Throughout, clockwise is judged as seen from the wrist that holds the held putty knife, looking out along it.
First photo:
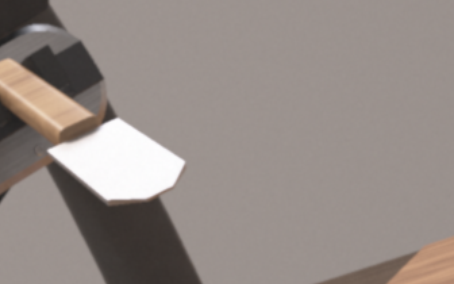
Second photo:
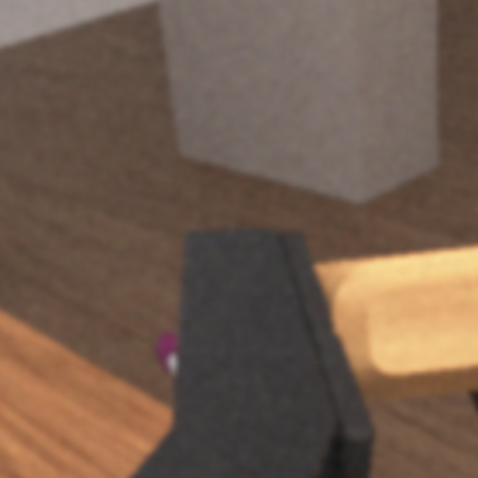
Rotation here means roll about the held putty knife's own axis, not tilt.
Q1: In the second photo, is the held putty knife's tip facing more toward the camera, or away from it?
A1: Away

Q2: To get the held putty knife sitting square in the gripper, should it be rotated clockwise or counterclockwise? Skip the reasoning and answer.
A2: Clockwise

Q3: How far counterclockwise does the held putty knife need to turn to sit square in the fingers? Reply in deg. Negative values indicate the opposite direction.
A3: -6
